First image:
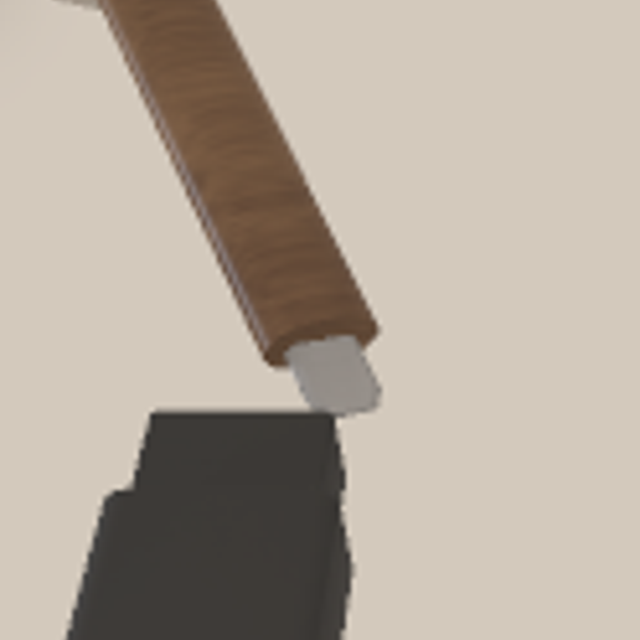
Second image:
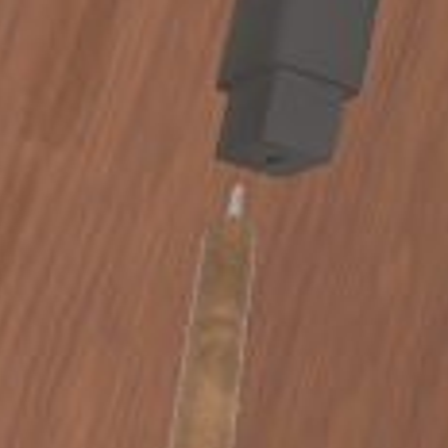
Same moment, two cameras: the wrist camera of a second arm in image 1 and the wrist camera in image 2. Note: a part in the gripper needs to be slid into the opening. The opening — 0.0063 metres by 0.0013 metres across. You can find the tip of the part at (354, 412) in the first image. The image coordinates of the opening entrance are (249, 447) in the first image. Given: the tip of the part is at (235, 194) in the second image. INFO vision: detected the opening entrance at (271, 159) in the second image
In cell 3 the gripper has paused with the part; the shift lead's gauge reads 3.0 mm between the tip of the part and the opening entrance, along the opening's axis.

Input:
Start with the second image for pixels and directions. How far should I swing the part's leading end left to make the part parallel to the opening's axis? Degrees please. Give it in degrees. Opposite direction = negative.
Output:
-4

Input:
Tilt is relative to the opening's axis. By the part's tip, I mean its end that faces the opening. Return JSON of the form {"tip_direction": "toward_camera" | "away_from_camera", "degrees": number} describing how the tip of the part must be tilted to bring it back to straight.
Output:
{"tip_direction": "toward_camera", "degrees": 28}

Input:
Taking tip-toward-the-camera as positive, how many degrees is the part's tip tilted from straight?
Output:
-28 degrees

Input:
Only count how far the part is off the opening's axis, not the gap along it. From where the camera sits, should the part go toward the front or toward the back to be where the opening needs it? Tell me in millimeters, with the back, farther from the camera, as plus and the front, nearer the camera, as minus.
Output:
-7 mm

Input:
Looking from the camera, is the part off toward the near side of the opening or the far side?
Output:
Far side

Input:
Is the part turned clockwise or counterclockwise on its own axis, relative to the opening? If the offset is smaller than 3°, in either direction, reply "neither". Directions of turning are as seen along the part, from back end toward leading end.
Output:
Counterclockwise
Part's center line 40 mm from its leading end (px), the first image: (186, 60)
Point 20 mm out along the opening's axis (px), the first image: (291, 249)
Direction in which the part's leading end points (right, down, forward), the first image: [0.46, 0.68, -0.57]
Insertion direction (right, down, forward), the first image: [0.00, 0.69, -0.73]
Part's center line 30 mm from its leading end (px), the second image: (203, 428)
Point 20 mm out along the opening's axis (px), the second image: (231, 343)
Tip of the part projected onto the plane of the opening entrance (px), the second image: (241, 168)
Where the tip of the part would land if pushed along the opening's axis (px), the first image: (349, 444)

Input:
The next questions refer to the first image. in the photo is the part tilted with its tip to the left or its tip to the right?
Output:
right
